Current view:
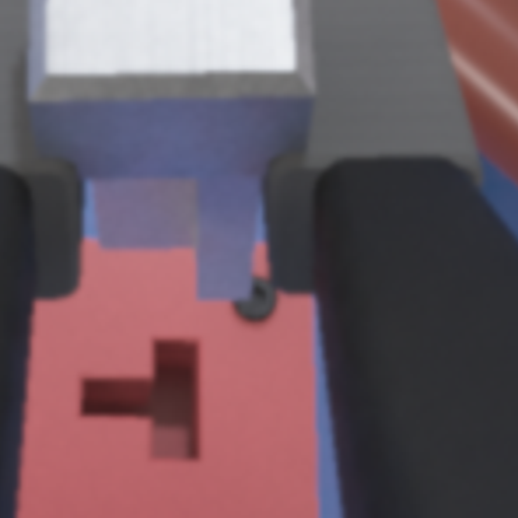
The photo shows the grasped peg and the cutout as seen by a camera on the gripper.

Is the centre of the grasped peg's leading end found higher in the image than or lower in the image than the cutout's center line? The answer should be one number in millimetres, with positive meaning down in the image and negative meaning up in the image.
0
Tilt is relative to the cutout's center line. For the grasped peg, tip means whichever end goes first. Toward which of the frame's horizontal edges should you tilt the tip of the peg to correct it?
Toward the top edge
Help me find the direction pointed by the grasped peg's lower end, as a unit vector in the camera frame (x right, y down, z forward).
[0.01, 0.51, 0.86]
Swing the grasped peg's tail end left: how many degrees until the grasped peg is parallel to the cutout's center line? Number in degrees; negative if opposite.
-4
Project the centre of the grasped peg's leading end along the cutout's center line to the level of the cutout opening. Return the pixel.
[141, 399]
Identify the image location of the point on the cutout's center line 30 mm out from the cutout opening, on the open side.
[158, 304]
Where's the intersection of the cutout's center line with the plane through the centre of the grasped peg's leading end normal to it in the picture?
[172, 229]
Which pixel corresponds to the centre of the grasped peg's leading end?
[173, 232]
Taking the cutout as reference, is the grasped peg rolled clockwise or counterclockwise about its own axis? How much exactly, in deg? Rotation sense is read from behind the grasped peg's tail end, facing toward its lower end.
counterclockwise, 2°
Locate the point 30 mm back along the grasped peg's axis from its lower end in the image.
[170, 45]
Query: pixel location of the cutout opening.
[140, 397]
